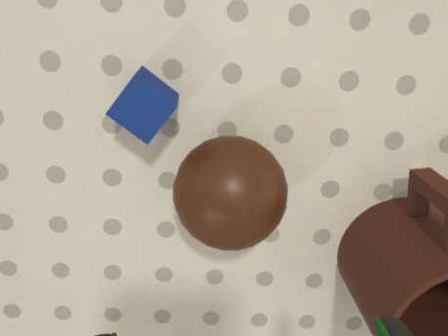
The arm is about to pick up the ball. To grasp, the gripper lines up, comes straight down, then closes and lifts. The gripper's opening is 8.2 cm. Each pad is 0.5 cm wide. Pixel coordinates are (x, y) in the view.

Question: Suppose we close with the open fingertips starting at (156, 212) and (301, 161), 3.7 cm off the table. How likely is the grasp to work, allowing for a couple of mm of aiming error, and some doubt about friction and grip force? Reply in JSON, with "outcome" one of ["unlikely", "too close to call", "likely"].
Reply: {"outcome": "likely"}
